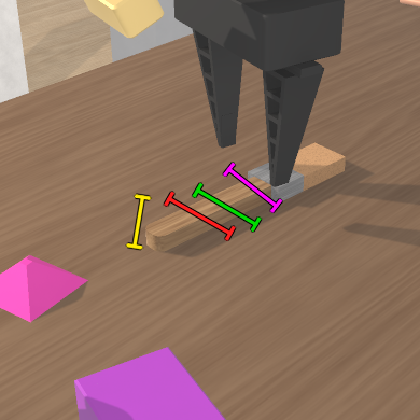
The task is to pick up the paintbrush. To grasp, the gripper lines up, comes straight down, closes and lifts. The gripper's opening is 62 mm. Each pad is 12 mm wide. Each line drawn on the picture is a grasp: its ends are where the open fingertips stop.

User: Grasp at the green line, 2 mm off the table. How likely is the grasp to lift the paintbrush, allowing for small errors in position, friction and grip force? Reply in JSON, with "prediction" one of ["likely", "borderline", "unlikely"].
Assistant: {"prediction": "likely"}
